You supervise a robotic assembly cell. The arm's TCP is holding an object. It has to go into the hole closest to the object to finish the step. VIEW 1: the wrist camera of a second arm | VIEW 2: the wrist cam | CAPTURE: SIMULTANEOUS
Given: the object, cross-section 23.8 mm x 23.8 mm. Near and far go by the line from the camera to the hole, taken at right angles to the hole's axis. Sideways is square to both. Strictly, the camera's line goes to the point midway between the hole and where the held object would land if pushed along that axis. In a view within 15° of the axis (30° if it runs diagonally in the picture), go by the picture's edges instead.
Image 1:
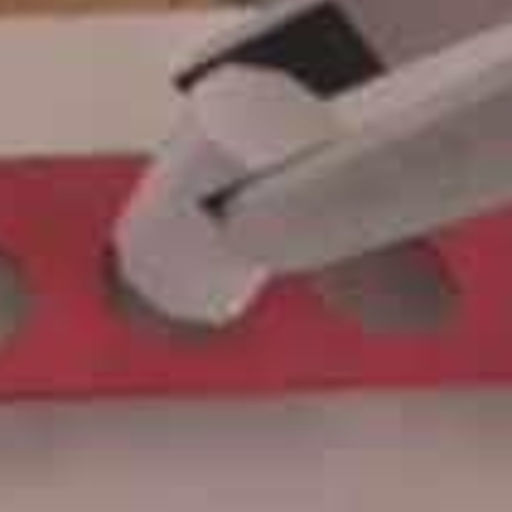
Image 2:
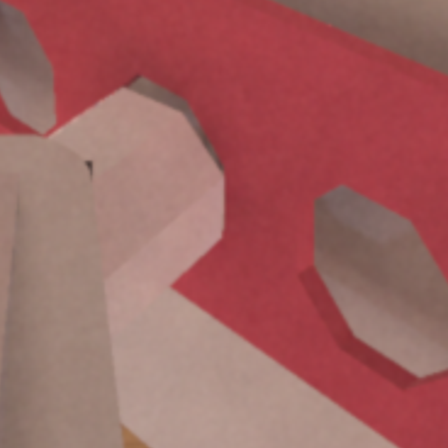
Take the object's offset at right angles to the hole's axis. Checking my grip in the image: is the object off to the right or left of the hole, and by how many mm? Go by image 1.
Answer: Right, 1.3 mm
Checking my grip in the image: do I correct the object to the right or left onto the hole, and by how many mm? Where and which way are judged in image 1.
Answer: Left, 1.3 mm
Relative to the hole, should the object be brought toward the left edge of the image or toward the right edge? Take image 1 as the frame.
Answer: It should be brought toward the left edge.
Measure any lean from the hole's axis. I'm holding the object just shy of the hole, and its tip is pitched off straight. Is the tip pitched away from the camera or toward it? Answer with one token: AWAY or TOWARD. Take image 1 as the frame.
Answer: TOWARD
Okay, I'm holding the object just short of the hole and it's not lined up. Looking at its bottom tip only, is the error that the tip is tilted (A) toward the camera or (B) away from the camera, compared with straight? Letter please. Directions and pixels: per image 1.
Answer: A
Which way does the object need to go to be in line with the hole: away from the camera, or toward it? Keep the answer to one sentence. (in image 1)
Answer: It needs to go toward the camera.
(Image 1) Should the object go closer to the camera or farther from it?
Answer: Closer
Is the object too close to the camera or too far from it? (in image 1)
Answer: Too far
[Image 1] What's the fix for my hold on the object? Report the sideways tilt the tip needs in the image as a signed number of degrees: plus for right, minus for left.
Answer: 11°
